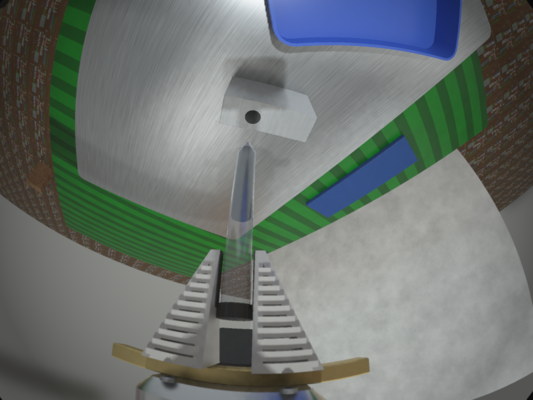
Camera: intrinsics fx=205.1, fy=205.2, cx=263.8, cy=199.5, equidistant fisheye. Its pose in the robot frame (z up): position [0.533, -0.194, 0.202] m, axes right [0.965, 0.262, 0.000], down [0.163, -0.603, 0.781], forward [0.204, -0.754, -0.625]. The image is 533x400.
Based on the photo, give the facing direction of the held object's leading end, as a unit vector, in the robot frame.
[0.00, 0.00, -1.00]

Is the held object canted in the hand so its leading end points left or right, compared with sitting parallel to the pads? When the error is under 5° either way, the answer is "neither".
neither

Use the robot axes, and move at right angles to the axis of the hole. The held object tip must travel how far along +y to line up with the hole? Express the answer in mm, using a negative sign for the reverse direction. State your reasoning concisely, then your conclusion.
Move right ≈ 1.7 mm, along [0.99, 0.14, 0.00]
Move to the far side ≈ 4.5 mm, along [0.14, -0.99, 0.00]
y: 1.7 × 0.14 + 4.5 × -0.99 = -4.2 mm
=> -4.2

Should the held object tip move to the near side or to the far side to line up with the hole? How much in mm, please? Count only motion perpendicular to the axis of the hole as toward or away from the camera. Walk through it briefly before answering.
Leading end at (247, 143), hole at (252, 117)
Gap along the axis ≈ 44.3 mm
Pushed straight in, it lands at (251, 112)
Its miss has a component of 4.8 px to the near side
Scale that way ≈ 1.07 px/mm
Offset = 4.8 / 1.07 = 4.5 mm
=> 4.5 mm to the far side

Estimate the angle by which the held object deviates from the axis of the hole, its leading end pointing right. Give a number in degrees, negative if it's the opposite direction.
0

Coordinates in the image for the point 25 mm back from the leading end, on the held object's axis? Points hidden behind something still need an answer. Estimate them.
(245, 170)

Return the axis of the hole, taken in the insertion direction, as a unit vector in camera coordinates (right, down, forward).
[0.00, -0.78, 0.62]

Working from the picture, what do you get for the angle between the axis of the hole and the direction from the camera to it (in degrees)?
28

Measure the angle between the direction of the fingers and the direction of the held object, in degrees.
1

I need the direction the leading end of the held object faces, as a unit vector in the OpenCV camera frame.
[0.00, -0.78, 0.62]

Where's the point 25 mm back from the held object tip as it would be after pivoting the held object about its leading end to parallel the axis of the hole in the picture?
(245, 170)
